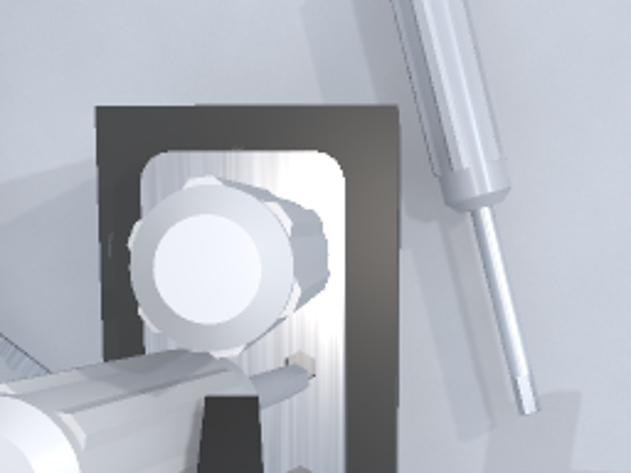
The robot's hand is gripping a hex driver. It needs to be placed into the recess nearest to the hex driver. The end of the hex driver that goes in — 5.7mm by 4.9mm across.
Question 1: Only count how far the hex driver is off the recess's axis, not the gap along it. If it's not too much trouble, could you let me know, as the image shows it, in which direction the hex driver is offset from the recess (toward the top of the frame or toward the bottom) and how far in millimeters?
Toward the bottom of the frame, 1.0 mm
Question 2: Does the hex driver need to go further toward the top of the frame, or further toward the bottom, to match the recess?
Further toward the top
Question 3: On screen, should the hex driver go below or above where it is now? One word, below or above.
above
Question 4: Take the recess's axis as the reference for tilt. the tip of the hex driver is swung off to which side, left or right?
right
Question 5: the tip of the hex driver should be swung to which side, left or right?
left
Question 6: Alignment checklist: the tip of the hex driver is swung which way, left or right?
right
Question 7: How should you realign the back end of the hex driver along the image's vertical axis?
Tilt it down
